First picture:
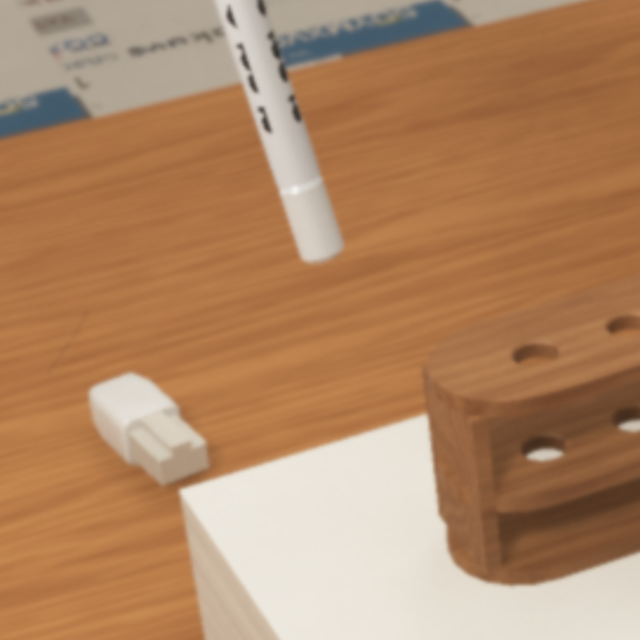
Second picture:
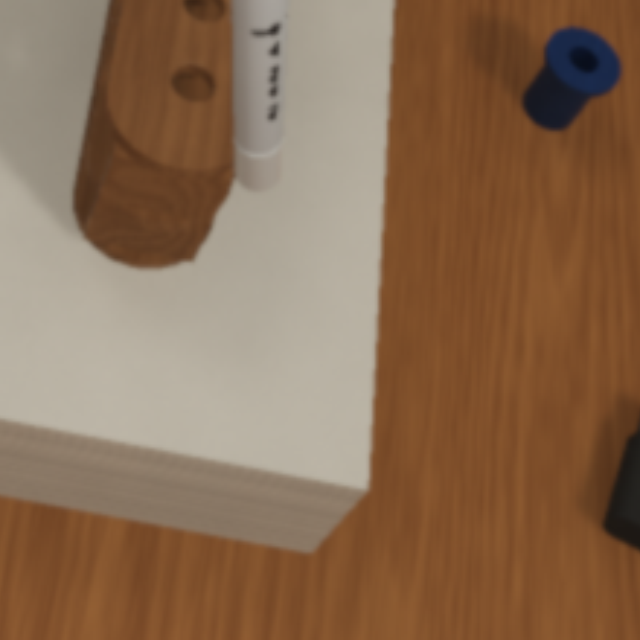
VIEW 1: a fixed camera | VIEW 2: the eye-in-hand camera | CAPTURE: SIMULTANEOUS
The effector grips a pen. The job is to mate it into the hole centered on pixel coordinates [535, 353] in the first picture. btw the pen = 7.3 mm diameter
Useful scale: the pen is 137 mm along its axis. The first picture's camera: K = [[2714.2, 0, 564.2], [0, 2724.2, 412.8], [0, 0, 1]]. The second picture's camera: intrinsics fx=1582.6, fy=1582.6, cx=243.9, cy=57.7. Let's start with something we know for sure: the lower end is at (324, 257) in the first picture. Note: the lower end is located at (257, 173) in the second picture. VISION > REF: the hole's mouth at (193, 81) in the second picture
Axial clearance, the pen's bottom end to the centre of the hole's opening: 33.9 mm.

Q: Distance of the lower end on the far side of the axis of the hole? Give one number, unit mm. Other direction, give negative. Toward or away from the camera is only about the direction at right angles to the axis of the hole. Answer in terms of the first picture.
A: -20
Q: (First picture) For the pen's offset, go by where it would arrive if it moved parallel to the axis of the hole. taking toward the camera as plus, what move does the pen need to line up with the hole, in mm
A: -20 mm
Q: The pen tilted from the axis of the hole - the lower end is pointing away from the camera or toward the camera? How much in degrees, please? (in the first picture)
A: 11 degrees toward
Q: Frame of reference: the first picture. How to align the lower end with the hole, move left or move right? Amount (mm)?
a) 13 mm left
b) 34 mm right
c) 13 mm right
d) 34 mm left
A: b
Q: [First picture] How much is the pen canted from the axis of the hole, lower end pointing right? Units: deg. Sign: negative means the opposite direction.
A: 11
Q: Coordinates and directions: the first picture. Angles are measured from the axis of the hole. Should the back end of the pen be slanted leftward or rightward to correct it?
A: It should be slanted rightward.
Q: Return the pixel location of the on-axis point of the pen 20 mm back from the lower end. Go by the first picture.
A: (286, 143)
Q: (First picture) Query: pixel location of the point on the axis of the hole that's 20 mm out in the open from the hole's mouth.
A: (527, 253)
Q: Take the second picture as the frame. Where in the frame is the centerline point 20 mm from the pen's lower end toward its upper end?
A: (258, 111)
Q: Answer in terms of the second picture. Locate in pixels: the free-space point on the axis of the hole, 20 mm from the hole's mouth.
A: (219, 18)
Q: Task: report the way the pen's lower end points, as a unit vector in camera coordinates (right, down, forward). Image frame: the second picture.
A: [0.00, 0.50, 0.87]
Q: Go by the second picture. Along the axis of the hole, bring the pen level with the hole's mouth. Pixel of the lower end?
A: (207, 273)
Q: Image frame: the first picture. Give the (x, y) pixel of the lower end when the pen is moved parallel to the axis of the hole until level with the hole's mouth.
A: (347, 433)
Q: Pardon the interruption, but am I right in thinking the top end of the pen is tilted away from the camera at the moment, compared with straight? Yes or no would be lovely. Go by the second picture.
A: No
